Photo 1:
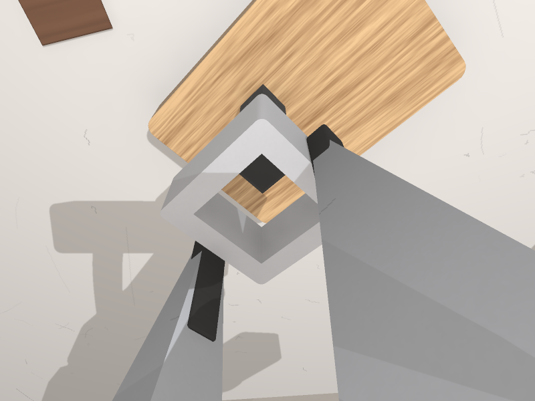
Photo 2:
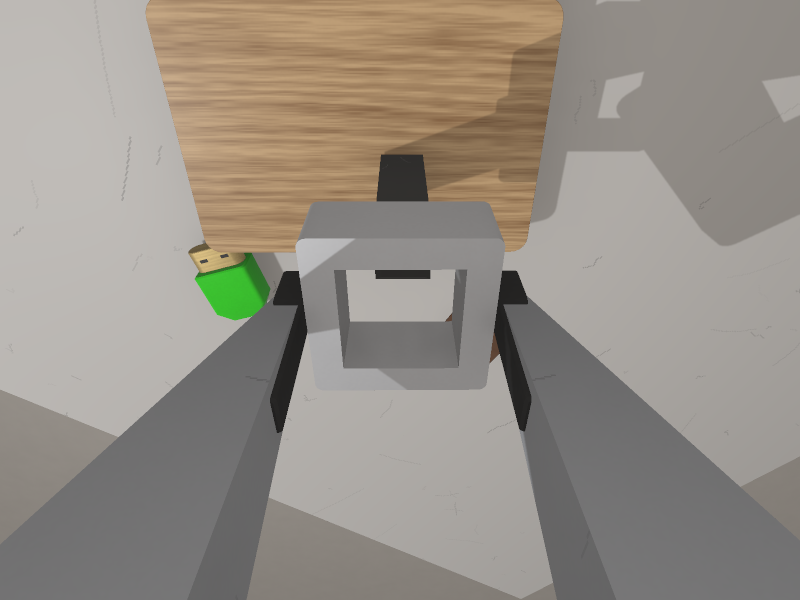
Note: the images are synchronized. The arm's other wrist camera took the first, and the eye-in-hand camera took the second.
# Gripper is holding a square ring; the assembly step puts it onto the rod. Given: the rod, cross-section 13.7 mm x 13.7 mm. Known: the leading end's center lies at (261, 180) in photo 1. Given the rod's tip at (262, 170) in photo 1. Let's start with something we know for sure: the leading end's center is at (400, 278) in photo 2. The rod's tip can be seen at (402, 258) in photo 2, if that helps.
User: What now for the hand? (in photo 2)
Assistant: It's lined up and straight, so guide it straight on.
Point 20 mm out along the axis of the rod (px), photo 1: (262, 208)
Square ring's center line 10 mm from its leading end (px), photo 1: (261, 200)
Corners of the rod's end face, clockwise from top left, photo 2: (380, 238), (425, 238), (424, 276), (381, 276)
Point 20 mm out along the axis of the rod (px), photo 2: (403, 307)
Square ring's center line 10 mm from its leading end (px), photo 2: (400, 303)
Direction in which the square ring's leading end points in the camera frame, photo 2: [-0.01, -0.57, 0.82]
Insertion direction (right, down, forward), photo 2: [-0.01, -0.57, 0.82]
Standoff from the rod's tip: 7.5 mm
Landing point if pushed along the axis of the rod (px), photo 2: (400, 261)
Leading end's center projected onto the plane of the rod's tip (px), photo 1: (261, 167)
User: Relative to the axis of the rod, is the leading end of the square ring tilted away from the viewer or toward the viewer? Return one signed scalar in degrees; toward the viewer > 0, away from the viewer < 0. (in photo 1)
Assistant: 0.0
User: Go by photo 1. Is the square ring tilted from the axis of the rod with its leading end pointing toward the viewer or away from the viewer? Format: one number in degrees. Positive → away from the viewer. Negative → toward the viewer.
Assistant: 0.0
